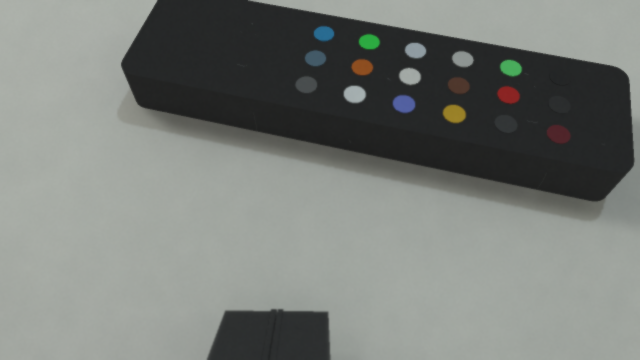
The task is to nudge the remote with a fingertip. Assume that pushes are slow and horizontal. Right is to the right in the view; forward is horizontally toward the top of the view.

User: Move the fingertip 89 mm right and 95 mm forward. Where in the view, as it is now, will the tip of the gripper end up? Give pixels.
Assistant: (539, 73)

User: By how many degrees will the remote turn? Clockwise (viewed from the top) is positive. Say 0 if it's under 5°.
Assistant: -29

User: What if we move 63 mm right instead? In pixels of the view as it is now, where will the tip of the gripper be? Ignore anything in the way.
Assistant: (515, 344)

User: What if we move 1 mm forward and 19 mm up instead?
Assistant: (273, 316)
